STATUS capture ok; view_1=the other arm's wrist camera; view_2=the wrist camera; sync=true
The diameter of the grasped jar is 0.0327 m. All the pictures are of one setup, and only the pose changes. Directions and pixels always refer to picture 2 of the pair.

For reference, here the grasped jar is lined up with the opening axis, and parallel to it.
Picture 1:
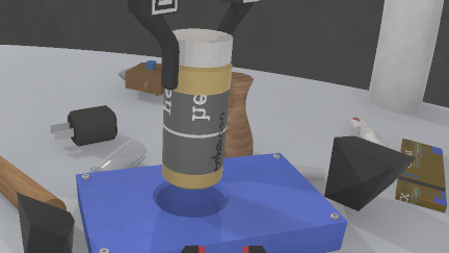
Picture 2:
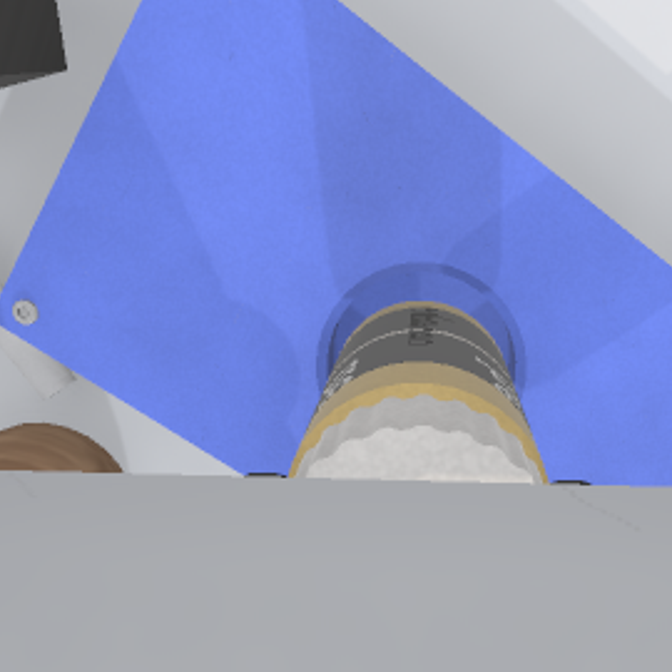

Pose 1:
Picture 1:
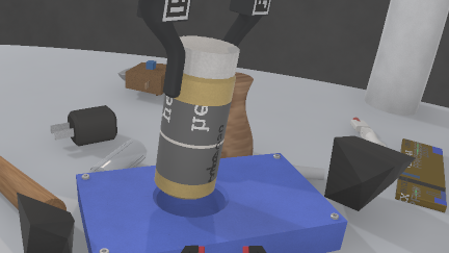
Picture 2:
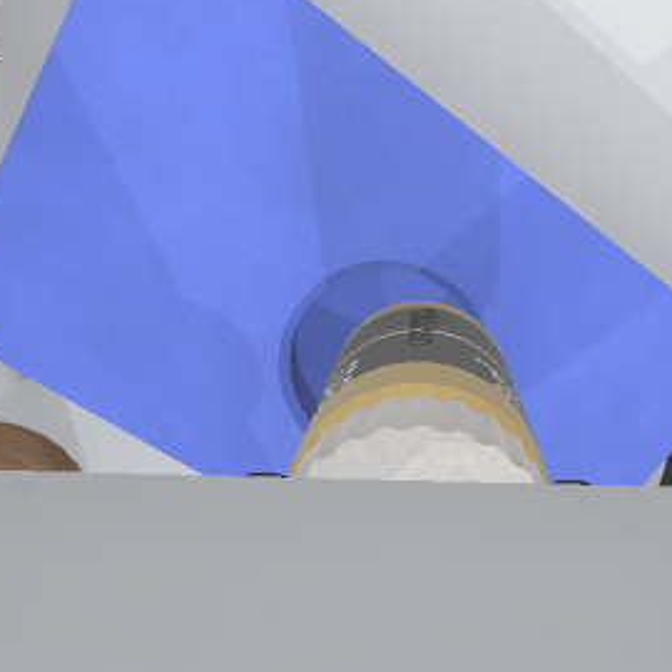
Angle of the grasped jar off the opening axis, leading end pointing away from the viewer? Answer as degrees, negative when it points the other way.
5

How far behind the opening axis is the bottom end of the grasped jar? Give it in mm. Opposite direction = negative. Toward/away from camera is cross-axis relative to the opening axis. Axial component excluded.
1

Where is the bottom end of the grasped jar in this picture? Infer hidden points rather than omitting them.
(421, 387)

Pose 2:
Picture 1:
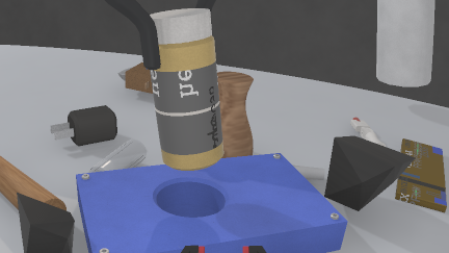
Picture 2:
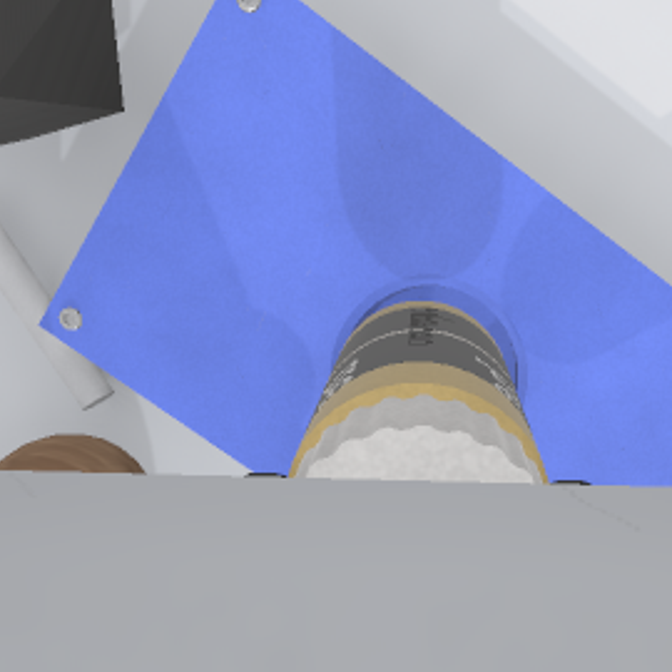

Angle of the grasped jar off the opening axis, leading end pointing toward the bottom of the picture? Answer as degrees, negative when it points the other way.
-8

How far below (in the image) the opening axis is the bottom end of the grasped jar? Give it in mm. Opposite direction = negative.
0

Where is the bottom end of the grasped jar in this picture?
(421, 387)

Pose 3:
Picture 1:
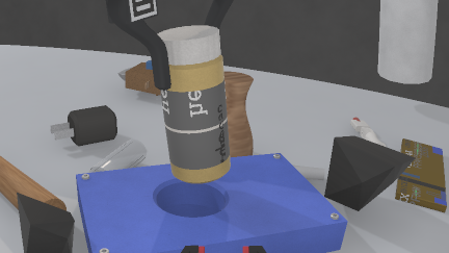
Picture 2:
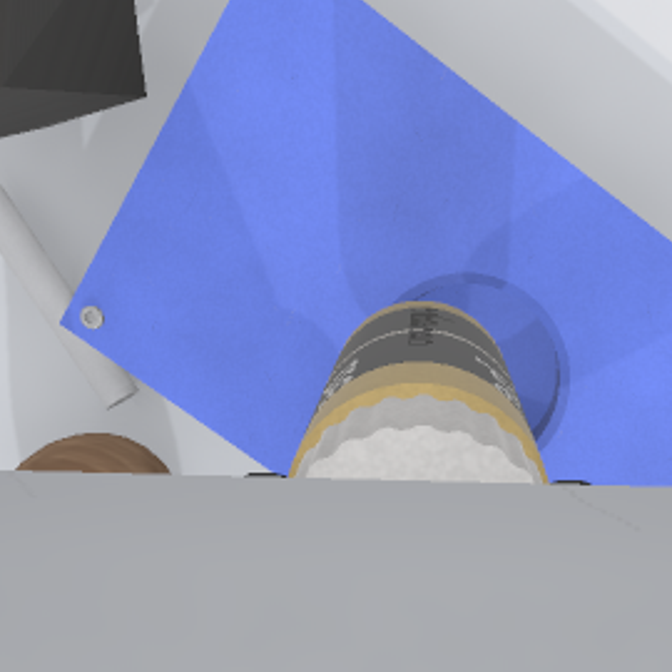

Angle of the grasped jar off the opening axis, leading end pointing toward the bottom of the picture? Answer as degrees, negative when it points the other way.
-6

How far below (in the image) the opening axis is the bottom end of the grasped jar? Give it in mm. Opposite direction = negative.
-1

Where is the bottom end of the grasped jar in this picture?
(421, 387)
